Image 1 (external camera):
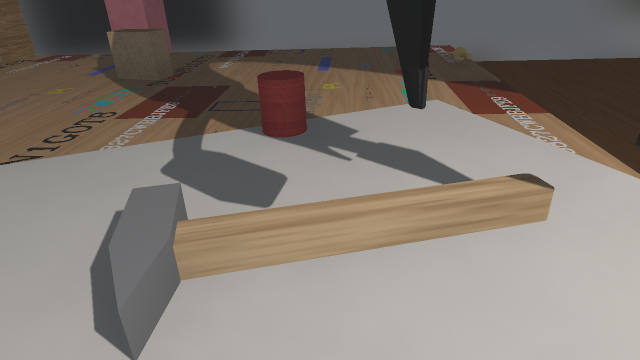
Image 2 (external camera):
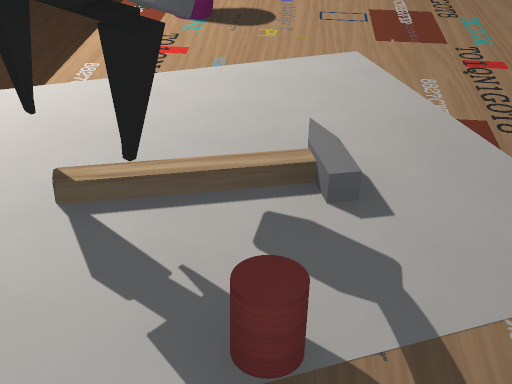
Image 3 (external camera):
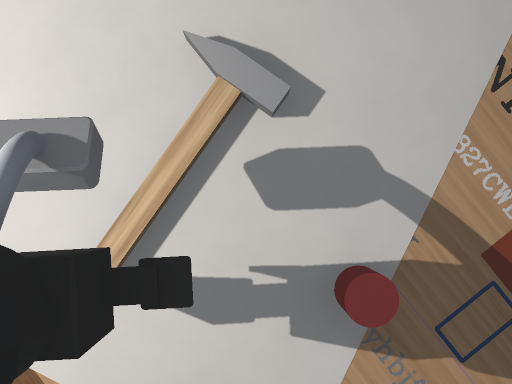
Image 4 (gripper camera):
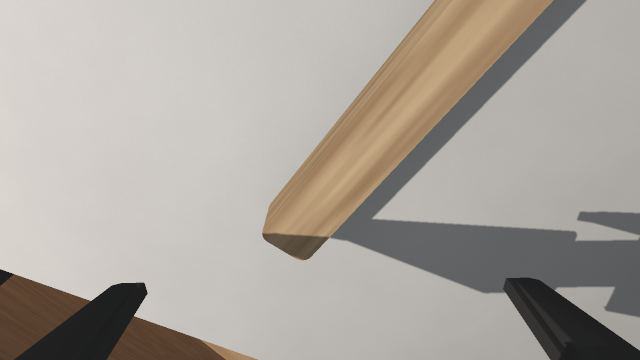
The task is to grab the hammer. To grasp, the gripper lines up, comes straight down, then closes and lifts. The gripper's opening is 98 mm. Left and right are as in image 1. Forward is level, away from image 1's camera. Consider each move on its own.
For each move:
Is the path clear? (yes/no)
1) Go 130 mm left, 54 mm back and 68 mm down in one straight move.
no
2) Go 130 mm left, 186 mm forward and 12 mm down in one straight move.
no
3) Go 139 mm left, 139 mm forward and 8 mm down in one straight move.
no
